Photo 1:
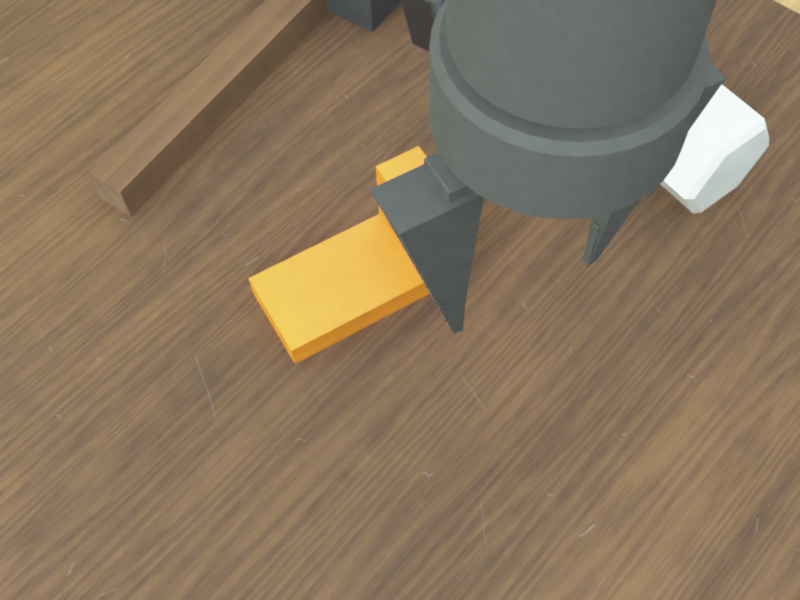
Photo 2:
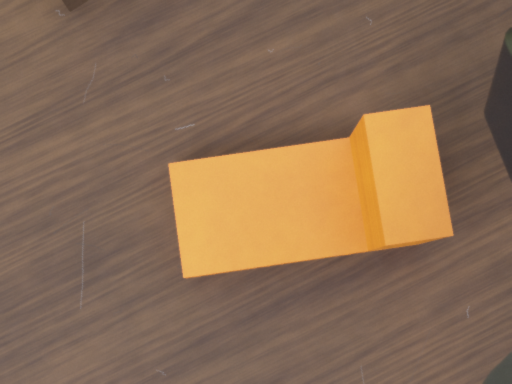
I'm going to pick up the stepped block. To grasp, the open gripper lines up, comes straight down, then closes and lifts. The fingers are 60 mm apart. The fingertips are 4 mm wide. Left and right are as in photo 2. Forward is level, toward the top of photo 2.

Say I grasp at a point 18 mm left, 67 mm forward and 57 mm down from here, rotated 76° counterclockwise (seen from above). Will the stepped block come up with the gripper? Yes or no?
No
